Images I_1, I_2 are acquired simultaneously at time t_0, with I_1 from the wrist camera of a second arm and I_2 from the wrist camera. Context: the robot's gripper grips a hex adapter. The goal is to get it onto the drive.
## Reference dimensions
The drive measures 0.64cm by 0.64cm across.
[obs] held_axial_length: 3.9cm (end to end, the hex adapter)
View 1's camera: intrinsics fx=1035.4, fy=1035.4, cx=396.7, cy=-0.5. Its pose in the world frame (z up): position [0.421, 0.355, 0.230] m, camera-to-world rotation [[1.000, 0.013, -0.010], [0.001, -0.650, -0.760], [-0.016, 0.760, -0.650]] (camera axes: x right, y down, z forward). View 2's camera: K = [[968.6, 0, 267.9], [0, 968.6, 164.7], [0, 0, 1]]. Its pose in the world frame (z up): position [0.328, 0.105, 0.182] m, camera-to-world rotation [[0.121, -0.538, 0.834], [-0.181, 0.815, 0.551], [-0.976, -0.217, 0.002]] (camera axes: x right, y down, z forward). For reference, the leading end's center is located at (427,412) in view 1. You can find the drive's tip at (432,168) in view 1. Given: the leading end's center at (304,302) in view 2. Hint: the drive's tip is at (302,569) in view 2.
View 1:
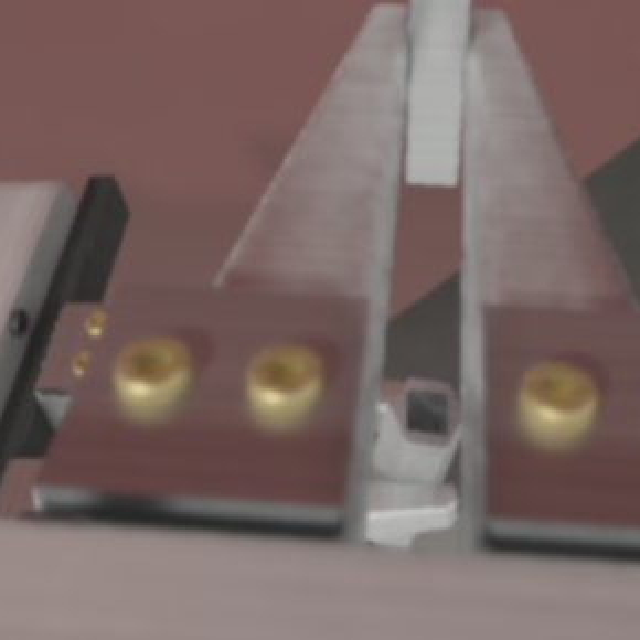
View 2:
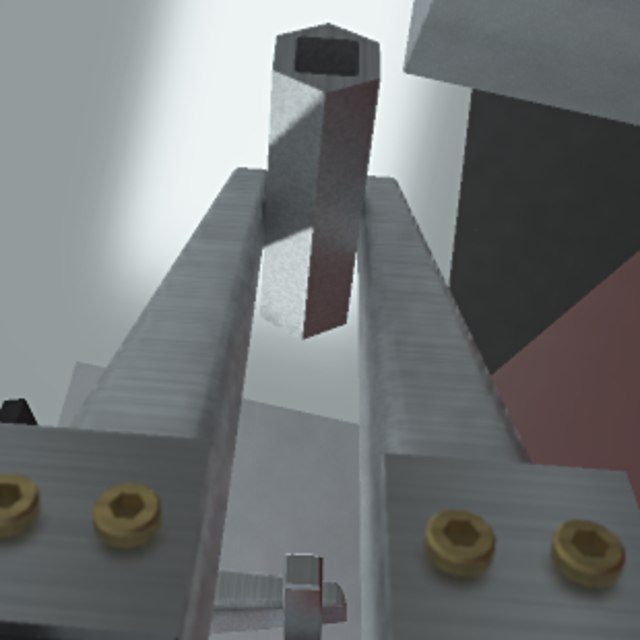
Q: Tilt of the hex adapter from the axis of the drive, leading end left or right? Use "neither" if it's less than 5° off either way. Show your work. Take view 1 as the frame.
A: Leading end at (427,412)
20 mm back along its center line: (408,467)
If it were straight, that would be at (423,476)
The difference has a component of 15.8 px left
At about 5.88 px/mm, that's 15.8 / 5.88 = 2.7 mm
Its rear end leans asin(2.7 / 20) = 8° that way, so its leading end points right
So: Right
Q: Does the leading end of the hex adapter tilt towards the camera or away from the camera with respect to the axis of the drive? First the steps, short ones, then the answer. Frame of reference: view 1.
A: Leading end at (427,412)
20 mm back along its center line: (408,467)
If it were straight, that would be at (423,476)
The difference has a component of 8.0 px away from the camera
At about 5.7 px/mm, that's 8.0 / 5.7 = 1.4 mm
Its rear end leans asin(1.4 / 20) = 4° that way, so its leading end points towards the camera
So: Towards
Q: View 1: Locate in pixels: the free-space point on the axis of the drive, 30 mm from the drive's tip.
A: (424,314)
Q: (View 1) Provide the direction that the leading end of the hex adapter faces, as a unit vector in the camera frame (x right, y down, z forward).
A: [0.14, -0.73, -0.67]
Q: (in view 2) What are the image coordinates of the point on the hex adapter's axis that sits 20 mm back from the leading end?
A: (314,191)
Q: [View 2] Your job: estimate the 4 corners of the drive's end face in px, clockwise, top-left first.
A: (287,554), (319,555), (318,585), (285,583)
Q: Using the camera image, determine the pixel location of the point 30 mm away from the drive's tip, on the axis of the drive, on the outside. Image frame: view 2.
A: (301,444)
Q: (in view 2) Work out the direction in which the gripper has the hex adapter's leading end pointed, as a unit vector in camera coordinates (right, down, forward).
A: [-0.04, 0.75, 0.66]
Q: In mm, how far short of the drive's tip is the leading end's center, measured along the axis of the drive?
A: 56.0 mm
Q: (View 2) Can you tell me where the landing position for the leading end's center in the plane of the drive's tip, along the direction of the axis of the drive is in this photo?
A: (305,562)
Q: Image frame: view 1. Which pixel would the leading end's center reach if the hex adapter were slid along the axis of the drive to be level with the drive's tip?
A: (442,165)
